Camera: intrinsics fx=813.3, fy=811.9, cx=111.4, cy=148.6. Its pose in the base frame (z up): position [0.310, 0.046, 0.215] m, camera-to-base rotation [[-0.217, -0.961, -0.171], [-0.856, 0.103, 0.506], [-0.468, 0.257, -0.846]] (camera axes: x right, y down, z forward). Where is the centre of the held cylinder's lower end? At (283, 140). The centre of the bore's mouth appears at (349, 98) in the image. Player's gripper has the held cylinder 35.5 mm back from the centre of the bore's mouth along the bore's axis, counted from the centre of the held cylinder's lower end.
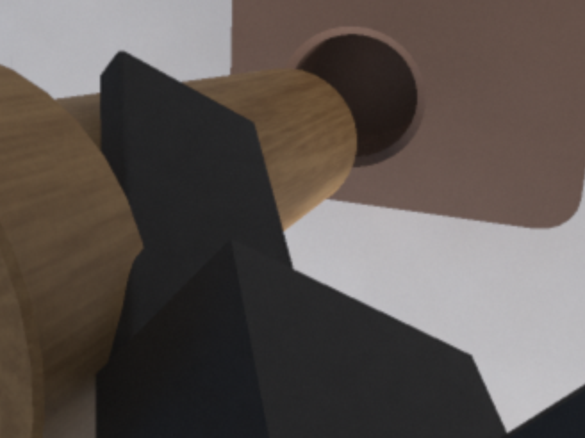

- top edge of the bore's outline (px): (354, 35)
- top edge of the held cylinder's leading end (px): (290, 68)
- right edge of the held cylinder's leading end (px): (356, 149)
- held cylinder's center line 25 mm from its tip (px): (242, 157)
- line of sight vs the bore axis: 17 degrees
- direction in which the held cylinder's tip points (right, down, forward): [0.46, -0.13, 0.88]
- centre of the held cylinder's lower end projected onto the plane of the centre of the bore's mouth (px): (327, 102)
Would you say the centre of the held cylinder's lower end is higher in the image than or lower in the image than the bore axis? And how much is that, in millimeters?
2 mm lower
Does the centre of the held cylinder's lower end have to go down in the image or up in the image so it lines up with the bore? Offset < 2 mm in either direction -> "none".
none
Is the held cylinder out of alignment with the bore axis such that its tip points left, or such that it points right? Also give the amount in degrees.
0 degrees
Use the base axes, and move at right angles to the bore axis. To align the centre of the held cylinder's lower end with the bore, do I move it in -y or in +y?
-y
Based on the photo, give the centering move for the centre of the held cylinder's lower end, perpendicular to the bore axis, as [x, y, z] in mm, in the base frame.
[0.3, -5.2, 0.0]
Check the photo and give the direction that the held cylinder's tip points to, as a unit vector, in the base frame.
[-0.13, 0.03, -0.99]
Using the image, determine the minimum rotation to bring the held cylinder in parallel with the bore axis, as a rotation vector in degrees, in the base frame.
[-2, -7, 0]
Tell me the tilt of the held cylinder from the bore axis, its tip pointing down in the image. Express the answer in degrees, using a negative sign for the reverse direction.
+8
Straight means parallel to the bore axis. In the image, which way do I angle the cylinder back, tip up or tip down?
Tip up
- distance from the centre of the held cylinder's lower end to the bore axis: 5 mm
